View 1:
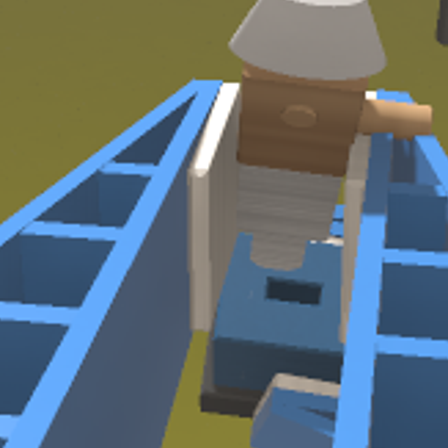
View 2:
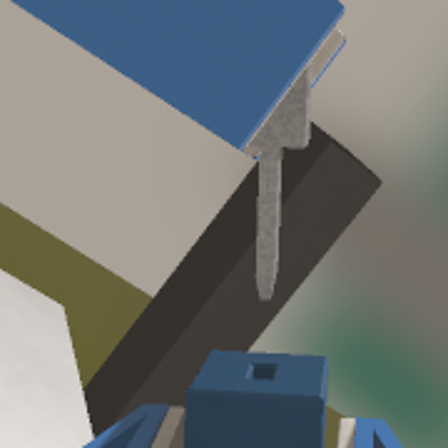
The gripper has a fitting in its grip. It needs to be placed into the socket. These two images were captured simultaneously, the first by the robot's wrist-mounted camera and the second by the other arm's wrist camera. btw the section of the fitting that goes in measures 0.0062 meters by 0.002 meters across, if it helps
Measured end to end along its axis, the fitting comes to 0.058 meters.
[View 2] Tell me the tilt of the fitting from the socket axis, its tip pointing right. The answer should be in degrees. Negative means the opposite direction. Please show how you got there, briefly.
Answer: Tip at x=266, y=297
10 mm back along its center line: x=269, y=209
If it were straight, that would be at x=269, y=209
The difference has a component of 0.0 px left
At about 8.96 px/mm, that's 0.0 / 8.96 = 0.0 mm
Its tail end leans asin(0.0 / 10) = 0° that way
Answer: 0
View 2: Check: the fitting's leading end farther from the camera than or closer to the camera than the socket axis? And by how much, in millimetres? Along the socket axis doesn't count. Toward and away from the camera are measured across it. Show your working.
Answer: View 2: tip at x=266, y=297, socket at x=261, y=371
View 1: tip at x=275, y=264, socket at x=294, y=292
Let g be the gap along the axis, d the offset away from view 2's camera, and s the offset to the right in view 2
s ≈ 0.2 mm
In view 2 it looks 8.4 mm out along the axis: 0.97 g + 0.25 d = 8.4
In view 1 it looks -2.8 mm across the axis (right is positive): -0.99 d - 0.14 s = -2.8
Solving: g = 7.9 mm, d = 2.8 mm
Answer: Farther, 2.8 mm
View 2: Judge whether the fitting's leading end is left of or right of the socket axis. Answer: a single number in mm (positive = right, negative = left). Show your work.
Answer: Tip at x=266, y=297, socket at x=261, y=371
Gap along the axis ≈ 8.0 mm
Pushed straight in, it lands at x=263, y=365
Its miss has a component of 1.7 px right
Scale that way ≈ 8.76 px/mm
Offset = 1.7 / 8.76 = 0.2 mm
Answer: +0.2
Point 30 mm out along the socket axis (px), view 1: x=312, y=186
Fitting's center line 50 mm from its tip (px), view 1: x=309, y=40
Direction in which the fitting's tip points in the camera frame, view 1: [-0.04, 0.55, 0.83]
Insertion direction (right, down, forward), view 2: [-0.03, 0.97, 0.23]
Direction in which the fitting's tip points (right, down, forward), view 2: [-0.02, 0.97, 0.24]
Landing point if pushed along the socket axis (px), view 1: x=272, y=289
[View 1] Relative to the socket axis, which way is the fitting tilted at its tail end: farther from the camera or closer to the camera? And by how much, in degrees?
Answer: 0°
